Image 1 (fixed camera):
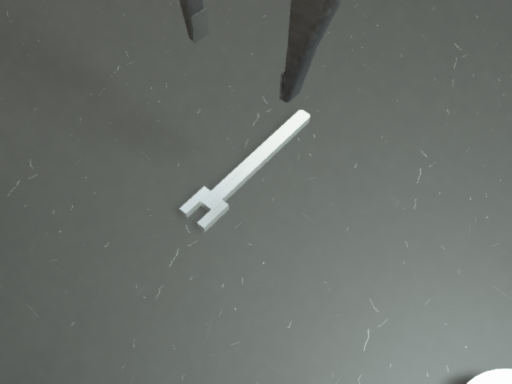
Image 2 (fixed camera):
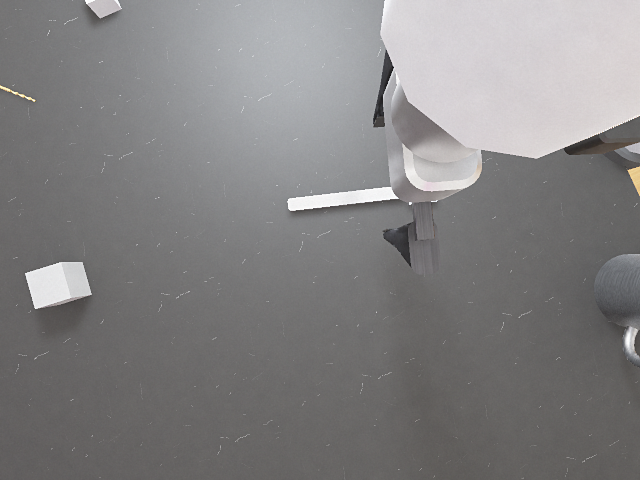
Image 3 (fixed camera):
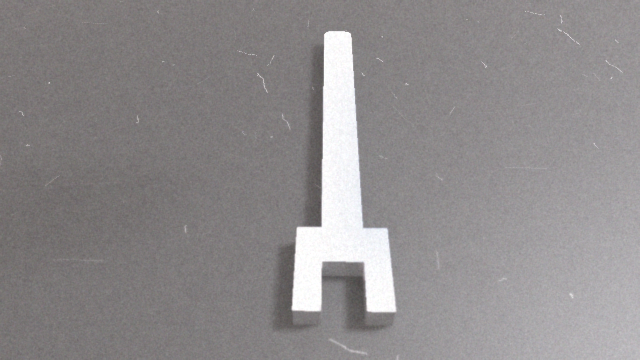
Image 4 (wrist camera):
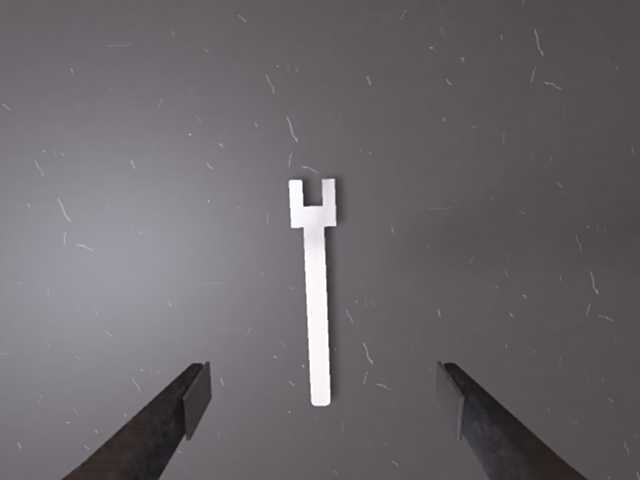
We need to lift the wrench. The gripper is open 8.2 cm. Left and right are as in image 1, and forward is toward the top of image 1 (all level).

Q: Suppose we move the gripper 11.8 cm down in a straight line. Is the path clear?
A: Yes
